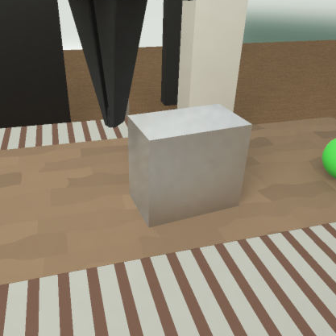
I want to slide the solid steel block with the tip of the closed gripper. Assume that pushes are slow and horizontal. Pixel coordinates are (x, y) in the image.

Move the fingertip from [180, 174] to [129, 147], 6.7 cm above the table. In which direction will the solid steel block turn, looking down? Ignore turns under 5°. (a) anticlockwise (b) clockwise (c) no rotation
b

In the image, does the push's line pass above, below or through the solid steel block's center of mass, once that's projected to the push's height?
Below it

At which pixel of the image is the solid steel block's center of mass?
[185, 162]

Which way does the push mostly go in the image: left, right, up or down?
left
